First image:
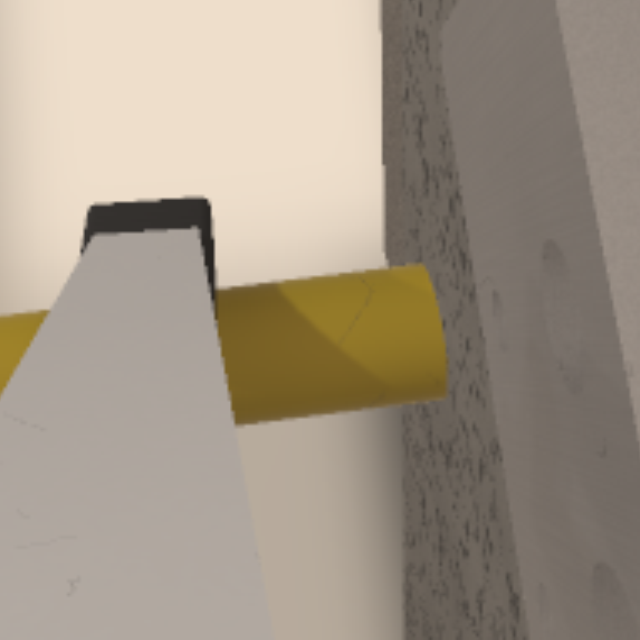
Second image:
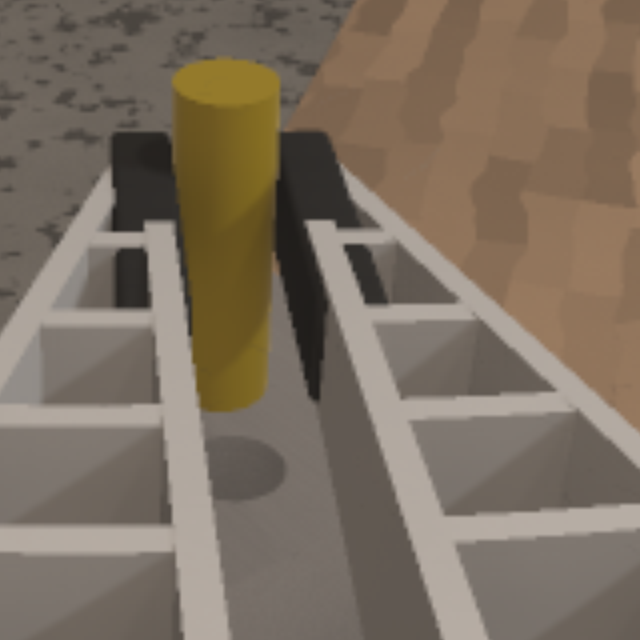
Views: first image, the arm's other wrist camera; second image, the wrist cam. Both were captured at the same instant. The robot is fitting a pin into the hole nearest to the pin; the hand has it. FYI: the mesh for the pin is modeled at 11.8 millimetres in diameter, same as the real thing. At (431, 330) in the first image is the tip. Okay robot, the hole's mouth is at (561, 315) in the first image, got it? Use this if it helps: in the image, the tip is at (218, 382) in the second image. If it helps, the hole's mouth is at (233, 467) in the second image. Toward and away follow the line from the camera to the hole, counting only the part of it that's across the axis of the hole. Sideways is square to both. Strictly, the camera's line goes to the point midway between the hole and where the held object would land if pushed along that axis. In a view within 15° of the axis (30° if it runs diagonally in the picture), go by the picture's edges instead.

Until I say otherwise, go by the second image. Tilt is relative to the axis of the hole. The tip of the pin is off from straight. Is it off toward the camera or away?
away

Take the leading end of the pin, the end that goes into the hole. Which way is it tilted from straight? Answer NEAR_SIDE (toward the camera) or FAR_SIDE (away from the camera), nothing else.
FAR_SIDE

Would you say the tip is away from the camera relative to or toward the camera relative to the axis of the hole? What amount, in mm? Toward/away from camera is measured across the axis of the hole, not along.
away, 2.4 mm

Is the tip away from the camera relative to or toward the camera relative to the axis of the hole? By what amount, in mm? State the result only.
away, 2.4 mm

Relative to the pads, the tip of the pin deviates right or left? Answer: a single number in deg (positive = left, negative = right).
-1.3
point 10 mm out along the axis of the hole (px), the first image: (451, 325)
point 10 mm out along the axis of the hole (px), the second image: (236, 403)
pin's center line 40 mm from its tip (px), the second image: (226, 88)
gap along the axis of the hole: 11.4 mm
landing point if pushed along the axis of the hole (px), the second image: (215, 455)
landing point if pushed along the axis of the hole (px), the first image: (553, 319)

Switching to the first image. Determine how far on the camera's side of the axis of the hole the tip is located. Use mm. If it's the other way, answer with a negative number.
-3.3

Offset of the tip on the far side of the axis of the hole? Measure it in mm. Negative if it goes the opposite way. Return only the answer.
3.3
